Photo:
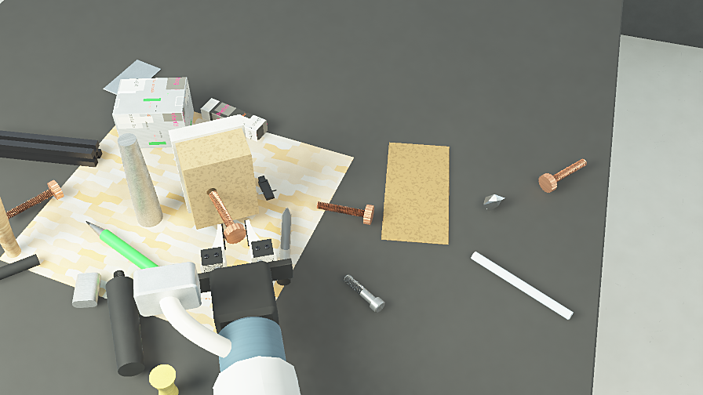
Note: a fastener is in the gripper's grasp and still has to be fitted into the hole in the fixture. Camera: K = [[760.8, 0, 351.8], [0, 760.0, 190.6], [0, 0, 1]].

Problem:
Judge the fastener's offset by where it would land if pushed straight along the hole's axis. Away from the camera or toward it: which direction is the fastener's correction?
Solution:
Toward the camera.
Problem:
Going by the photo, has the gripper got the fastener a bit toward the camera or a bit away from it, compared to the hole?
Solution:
A bit away from the camera, 2.2 mm.
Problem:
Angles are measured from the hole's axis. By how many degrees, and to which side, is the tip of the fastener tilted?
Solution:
9° to the left
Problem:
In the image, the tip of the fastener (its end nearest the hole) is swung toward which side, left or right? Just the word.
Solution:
left
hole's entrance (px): [211, 191]
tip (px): [213, 193]
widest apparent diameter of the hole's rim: 11 px
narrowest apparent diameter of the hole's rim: 7 px
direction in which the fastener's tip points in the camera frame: [-0.48, -0.66, 0.58]
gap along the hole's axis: 0.9 mm
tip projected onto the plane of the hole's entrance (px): [212, 193]
